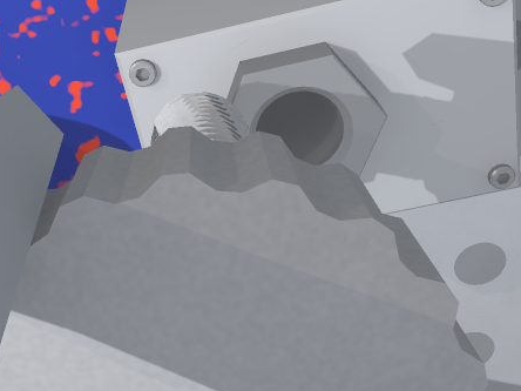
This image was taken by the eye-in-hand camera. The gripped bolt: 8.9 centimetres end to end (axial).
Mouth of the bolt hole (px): (300, 135)
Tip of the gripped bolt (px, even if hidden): (200, 137)
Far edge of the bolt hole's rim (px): (308, 173)
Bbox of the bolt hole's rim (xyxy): [256, 94, 345, 174]
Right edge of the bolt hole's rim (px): (345, 125)
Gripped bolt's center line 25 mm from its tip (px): (201, 180)
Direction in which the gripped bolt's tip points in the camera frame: [0.02, -0.32, 0.95]
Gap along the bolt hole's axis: 19 mm
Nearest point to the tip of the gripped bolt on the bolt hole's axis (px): (314, 172)
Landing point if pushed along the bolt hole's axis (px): (197, 103)
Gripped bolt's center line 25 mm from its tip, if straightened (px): (205, 199)

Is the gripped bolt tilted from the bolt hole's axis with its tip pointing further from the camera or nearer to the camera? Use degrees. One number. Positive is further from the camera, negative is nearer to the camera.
8.3

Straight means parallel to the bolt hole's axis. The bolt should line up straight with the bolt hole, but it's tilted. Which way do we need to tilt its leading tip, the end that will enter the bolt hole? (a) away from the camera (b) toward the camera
b

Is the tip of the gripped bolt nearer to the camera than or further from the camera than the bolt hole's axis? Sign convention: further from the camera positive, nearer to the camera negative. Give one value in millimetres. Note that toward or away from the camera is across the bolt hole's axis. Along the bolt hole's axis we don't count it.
-14

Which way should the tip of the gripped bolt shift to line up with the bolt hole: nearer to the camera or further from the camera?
Further

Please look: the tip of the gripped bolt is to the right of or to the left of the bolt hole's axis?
Left

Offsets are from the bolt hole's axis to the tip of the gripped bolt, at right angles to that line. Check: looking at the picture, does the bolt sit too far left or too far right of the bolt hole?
Too far left
